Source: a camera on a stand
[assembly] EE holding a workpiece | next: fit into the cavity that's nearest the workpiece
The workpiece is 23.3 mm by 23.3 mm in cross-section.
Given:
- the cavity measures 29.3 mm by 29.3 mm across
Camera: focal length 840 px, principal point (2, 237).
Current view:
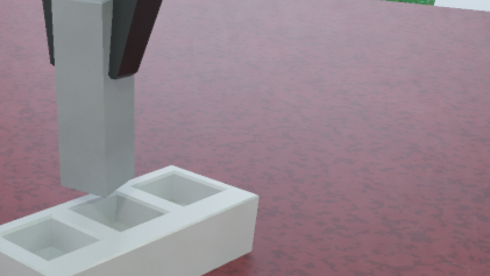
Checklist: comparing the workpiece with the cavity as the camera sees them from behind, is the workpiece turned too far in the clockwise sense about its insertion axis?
No

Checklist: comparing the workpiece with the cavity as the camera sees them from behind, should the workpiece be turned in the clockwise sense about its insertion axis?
Yes

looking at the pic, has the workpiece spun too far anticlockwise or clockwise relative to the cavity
anticlockwise

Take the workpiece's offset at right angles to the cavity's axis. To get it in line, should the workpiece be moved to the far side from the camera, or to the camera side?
To the camera side, 8.6 mm.

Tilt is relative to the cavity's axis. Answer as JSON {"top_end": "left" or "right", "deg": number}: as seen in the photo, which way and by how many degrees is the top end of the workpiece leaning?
{"top_end": "left", "deg": 4}

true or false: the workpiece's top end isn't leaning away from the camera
true

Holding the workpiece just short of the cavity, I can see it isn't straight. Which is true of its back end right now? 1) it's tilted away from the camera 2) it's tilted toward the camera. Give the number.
2

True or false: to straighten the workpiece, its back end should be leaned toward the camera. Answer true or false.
false

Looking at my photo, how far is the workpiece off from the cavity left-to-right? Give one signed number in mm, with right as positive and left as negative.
-9.7 mm
